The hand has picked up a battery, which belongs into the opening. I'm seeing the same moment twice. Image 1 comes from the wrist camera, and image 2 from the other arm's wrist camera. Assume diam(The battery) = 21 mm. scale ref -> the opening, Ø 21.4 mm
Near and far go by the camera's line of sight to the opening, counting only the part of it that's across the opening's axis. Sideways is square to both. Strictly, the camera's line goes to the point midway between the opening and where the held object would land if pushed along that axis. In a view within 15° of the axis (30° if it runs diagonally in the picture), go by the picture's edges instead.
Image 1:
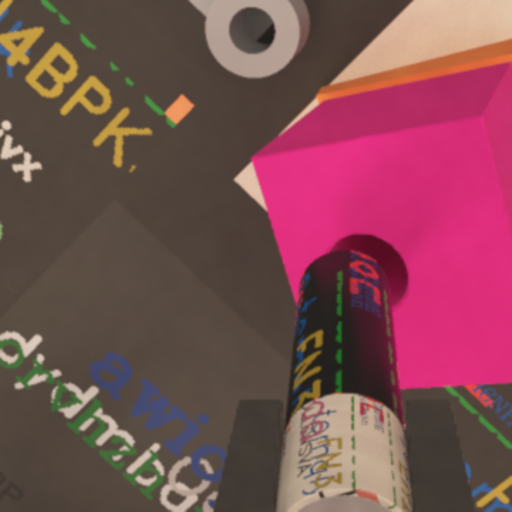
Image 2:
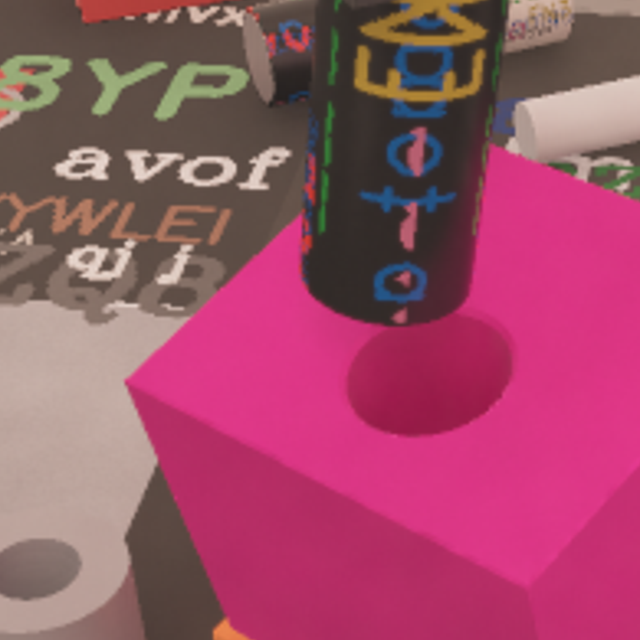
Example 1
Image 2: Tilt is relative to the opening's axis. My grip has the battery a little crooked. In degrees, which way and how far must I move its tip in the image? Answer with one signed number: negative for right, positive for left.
-17°

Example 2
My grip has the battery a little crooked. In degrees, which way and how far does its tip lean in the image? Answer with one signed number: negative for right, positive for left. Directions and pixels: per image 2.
17°

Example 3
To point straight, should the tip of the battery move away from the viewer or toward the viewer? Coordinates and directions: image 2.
away

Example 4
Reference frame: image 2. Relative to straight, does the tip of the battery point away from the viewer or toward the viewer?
toward

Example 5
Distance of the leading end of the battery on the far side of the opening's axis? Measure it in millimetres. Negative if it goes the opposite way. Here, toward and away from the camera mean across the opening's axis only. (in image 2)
3

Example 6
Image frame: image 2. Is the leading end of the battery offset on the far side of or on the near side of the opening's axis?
Far side

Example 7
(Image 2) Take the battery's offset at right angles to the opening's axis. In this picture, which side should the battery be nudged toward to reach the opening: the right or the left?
It should be nudged toward the right.

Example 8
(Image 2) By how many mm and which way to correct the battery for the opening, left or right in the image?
2 mm right
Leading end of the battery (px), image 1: (344, 289)
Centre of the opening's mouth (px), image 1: (365, 274)
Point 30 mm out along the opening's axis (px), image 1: (324, 341)
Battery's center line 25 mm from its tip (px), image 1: (344, 357)
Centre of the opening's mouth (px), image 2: (427, 368)
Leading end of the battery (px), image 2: (385, 277)
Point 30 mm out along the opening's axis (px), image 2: (379, 184)
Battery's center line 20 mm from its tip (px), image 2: (400, 130)
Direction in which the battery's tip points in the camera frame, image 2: [-0.11, 0.69, 0.72]
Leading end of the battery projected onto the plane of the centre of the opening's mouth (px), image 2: (407, 358)
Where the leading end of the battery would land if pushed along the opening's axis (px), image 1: (362, 262)
